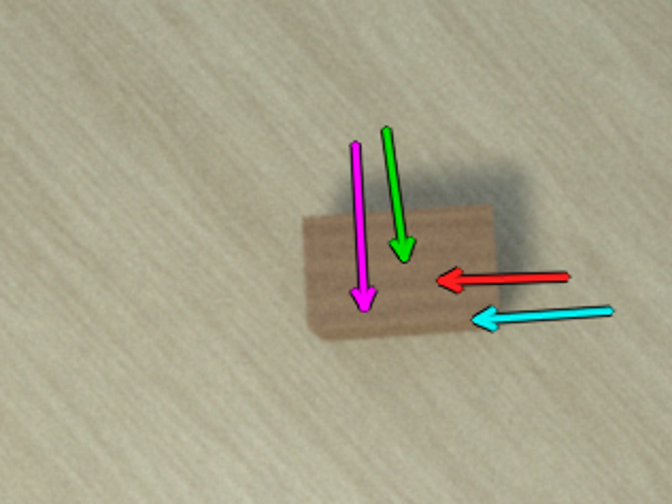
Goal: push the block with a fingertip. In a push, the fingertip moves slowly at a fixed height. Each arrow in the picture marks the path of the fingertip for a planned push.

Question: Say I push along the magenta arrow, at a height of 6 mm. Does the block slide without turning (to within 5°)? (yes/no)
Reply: no
